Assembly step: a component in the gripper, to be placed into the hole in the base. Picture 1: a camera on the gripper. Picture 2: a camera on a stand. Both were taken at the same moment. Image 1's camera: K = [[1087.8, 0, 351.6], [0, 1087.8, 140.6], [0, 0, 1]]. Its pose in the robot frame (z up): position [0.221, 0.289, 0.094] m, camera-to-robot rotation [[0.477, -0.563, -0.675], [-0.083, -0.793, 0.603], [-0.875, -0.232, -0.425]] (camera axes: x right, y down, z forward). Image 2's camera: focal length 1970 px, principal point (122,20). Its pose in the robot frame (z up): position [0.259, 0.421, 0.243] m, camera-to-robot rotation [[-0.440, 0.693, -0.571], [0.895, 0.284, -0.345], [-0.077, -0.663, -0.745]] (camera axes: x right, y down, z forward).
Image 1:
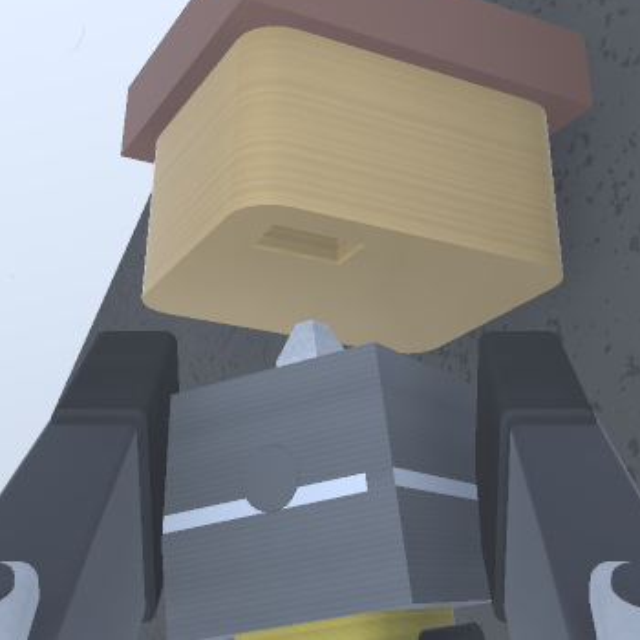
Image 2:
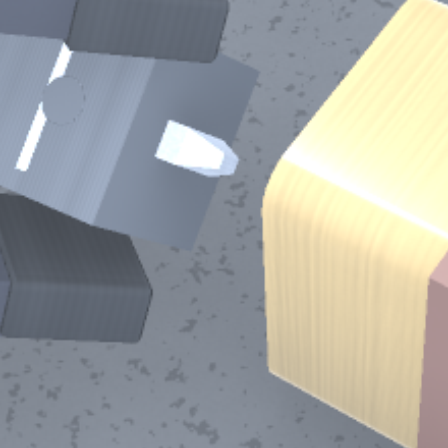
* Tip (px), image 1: (312,325)
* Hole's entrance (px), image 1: (307,245)
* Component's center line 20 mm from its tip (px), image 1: (333,500)
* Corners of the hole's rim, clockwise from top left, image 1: (252,246), (275,226), (362,245), (336,263)
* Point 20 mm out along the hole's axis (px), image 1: (304,406)
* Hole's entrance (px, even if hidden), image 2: (301,191)
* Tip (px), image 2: (228,164)
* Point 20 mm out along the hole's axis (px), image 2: (173,127)
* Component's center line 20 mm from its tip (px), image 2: (107,116)
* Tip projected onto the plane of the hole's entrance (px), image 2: (297,198)
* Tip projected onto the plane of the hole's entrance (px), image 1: (313,243)

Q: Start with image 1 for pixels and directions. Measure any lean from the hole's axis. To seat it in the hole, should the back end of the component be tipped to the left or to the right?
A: left

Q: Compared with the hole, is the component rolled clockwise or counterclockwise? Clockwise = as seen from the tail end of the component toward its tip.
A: Clockwise

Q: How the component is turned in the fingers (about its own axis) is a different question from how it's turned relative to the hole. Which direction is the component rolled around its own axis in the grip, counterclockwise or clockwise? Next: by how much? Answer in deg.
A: 26° counterclockwise

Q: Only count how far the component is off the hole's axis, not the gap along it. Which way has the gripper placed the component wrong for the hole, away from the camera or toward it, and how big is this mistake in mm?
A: Toward the camera, 0.7 mm.

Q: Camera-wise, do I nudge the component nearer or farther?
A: farther

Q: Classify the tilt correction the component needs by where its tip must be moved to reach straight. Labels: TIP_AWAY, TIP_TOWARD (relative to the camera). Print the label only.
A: TIP_AWAY

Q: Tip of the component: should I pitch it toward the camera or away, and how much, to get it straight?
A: Away, 3°

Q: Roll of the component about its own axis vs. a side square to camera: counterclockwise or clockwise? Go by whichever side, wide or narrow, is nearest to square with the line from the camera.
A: Counterclockwise
